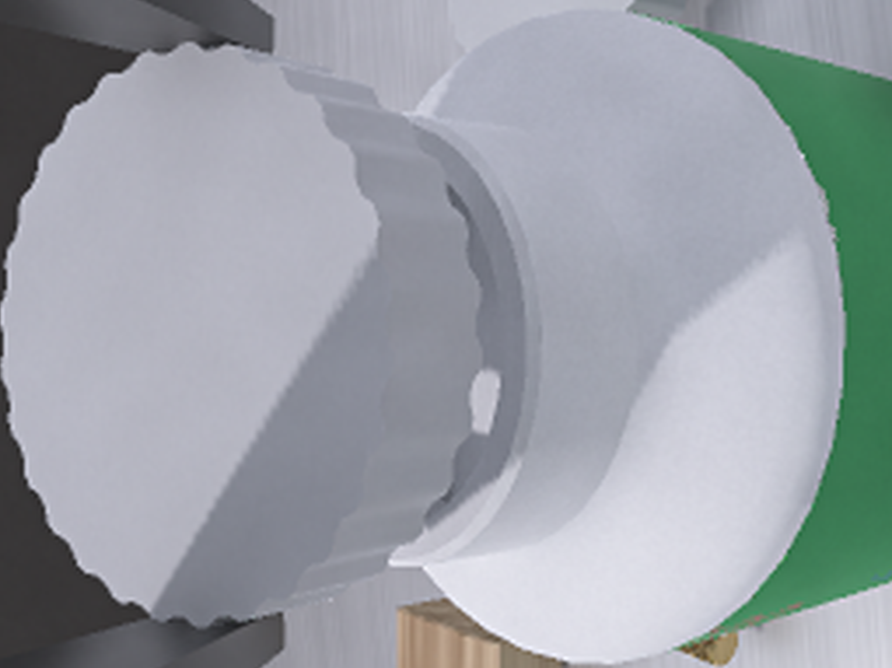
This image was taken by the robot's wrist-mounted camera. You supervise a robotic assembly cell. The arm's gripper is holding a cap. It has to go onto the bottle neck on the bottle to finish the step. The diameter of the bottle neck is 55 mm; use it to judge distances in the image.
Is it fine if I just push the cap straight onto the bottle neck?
No. Tilt the cap's rear end 14° away from the viewer, pivoting on its leading end. Shift the cap 1.1 mm toward the bottom of the picture and 1.0 mm away from the viewer. Then guide it straight on.

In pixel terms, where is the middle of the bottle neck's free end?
x=376, y=341

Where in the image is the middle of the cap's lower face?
x=259, y=333

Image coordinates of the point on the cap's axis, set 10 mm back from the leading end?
x=194, y=334

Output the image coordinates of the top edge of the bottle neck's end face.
x=374, y=124

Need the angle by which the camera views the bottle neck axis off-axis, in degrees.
53

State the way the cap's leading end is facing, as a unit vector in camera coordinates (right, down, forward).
[0.46, -0.02, 0.89]

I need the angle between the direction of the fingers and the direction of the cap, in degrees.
12

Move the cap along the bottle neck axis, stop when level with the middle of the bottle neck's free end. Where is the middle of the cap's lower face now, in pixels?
x=381, y=331
